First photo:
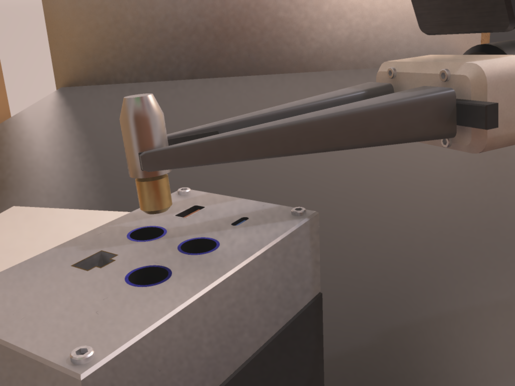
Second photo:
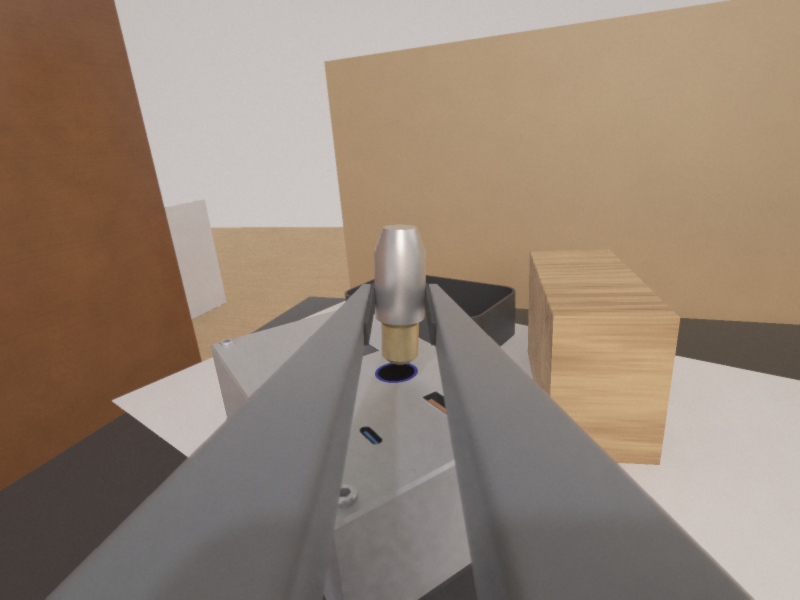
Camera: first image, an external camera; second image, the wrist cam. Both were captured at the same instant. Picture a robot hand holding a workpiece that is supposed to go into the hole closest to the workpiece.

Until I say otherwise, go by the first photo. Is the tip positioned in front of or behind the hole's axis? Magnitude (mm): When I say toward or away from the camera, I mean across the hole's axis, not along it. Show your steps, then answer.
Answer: The first photo: tip at [157, 210], hole at [146, 233]
The second photo: tip at [399, 358], hole at [396, 372]
Let g be the gap along the axis, d the offset away from the first photo's camera, and s the offset to the right in the first photo
s ≈ 4.4 mm
In the first photo it looks 7.6 mm out along the axis: 0.93 g + 0.38 d = 7.6
In the second photo it looks 1.5 mm across the axis (right is positive): 0.97 d - 0.25 s = 1.5
Solving: g = 7.1 mm, d = 2.7 mm
Final answer: behind, 2.7 mm

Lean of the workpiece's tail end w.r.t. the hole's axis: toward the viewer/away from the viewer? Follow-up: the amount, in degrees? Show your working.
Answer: If it were straight, the workpiece would be seen about 70° from end-on
It's seen about 74° from end-on
Its tail end leans 74 - 70 = 4° away from the viewer, so its tip points toward the viewer
Final answer: away, 4 degrees

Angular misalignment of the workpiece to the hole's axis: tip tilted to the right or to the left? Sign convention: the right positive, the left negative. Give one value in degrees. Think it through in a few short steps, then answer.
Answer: Tip at [157, 210]
30 mm back along its center line: [143, 127]
If it were straight, that would be at [147, 127]
The difference has a component of 3.7 px to the left
At about 2.99 px/mm, that's 3.7 / 2.99 = 1.2 mm
Its tail end leans asin(1.2 / 30) = 2° that way, so its tip points to the right
Final answer: 2

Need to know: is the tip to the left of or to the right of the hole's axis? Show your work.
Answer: Tip at [157, 210], hole at [146, 233]
Gap along the axis ≈ 7.2 mm
Pushed straight in, it lands at [159, 229]
Its miss has a component of 12.7 px to the right
Scale that way ≈ 2.86 px/mm
Offset = 12.7 / 2.86 = 4.4 mm
Final answer: right
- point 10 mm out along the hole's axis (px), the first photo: [143, 207]
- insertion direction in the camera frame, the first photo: [0.05, 0.94, 0.33]
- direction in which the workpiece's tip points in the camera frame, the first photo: [0.11, 0.96, 0.27]
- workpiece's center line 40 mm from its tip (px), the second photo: [399, 230]
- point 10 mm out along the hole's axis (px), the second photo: [393, 344]
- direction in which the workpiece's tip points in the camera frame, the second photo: [0.00, 0.95, 0.31]
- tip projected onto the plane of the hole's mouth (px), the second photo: [401, 379]
